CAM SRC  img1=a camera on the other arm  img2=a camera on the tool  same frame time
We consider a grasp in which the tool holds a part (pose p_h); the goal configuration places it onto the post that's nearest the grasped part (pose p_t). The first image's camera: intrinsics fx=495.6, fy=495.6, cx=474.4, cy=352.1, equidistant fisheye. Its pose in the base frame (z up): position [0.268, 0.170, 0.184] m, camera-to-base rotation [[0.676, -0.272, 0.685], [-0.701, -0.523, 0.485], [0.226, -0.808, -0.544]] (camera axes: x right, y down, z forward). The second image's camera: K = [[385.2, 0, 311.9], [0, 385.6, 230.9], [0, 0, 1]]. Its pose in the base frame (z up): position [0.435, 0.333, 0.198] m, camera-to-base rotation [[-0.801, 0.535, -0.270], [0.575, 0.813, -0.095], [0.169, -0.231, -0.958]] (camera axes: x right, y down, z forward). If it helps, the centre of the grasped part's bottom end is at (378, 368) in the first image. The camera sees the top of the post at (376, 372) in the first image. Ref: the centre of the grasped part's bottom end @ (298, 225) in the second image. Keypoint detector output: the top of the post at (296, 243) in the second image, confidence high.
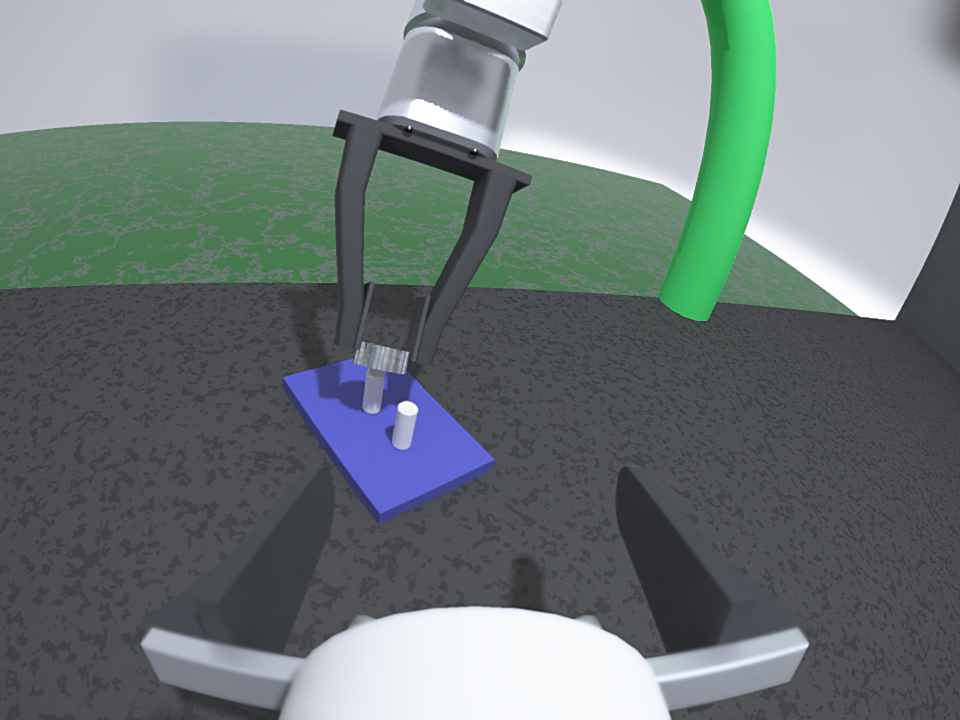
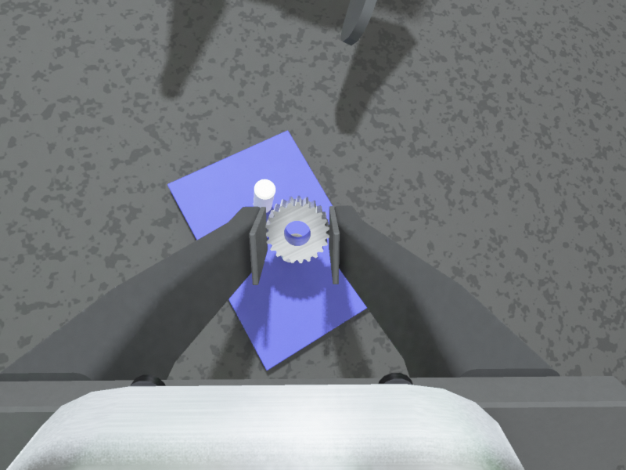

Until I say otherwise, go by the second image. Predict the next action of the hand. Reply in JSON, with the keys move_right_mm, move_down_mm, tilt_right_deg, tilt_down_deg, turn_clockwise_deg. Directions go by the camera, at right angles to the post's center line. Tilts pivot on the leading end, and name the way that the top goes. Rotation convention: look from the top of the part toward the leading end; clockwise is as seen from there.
{"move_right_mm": 0.2, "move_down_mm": 6.4, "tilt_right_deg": 8, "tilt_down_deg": -33, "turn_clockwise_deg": 0}
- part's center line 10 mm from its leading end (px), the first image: (383, 347)
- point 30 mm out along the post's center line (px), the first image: (383, 320)
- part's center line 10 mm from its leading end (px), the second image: (297, 233)
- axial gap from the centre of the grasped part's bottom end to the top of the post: 7.4 mm
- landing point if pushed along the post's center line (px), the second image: (295, 229)
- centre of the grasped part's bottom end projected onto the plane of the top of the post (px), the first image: (376, 380)

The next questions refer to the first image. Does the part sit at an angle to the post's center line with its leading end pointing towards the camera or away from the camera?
towards

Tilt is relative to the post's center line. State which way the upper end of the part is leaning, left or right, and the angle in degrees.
Right, 5 degrees

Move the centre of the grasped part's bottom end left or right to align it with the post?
left
